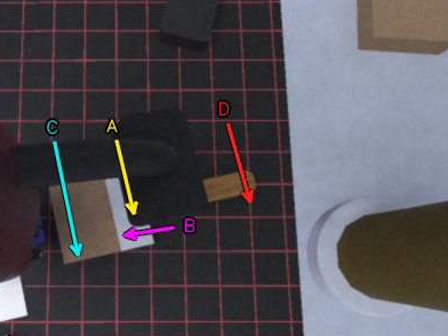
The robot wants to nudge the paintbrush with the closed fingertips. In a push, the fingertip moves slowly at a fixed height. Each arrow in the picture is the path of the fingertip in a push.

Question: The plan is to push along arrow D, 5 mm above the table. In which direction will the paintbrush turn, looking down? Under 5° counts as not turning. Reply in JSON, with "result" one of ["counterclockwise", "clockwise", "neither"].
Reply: {"result": "clockwise"}
